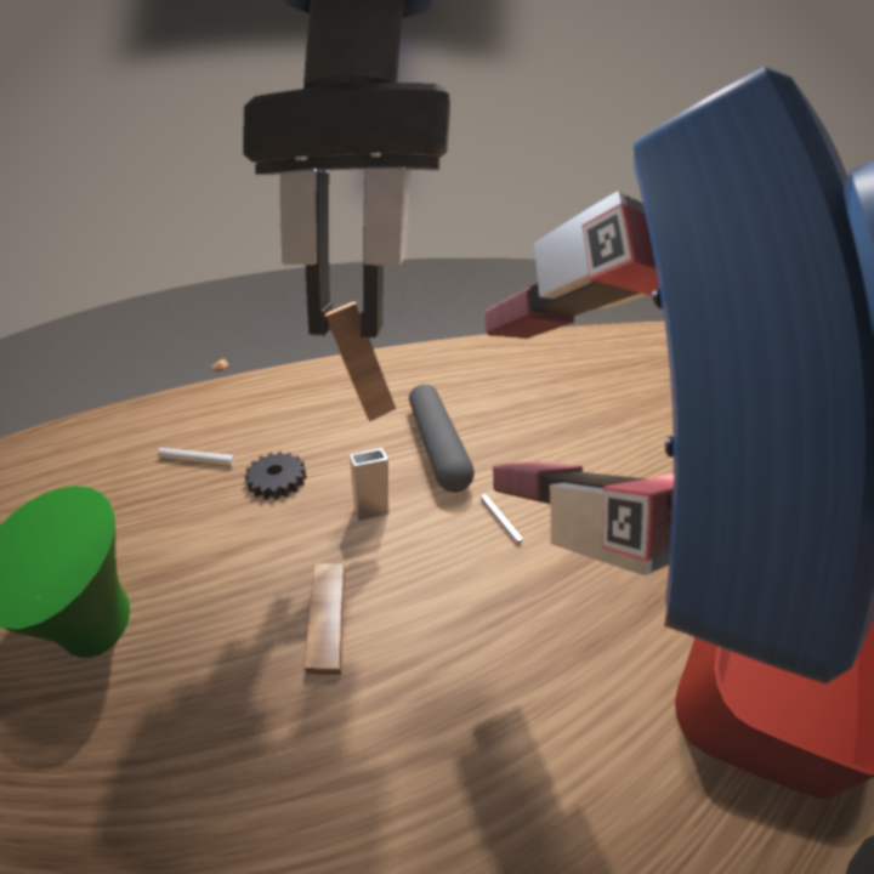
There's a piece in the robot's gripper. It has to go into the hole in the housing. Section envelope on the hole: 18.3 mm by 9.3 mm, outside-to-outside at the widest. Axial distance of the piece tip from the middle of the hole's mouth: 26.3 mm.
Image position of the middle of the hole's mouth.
(368, 456)
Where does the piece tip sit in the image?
(381, 413)
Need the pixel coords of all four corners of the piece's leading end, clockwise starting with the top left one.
(366, 417), (392, 404), (397, 408), (370, 422)
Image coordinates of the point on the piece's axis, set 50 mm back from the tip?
(349, 333)
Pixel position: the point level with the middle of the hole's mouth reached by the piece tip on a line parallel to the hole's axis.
(382, 450)
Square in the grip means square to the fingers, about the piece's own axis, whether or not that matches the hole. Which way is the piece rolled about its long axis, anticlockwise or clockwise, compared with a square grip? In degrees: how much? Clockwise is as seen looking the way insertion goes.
anticlockwise, 28°
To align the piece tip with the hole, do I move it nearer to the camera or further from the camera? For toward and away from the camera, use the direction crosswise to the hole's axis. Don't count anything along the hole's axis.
nearer
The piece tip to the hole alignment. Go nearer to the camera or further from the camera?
nearer
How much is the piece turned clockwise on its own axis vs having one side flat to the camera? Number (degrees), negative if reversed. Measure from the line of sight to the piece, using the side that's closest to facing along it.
-9
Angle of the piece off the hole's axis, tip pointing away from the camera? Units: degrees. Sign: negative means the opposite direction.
-7
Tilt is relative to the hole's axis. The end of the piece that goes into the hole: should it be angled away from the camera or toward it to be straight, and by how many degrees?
Away from the camera, 7°
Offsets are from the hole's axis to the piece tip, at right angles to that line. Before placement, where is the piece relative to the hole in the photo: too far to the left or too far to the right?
It's too far to the right.
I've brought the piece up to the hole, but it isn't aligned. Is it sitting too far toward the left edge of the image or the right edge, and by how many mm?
The right edge, 8.3 mm
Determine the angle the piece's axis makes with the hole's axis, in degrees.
21°
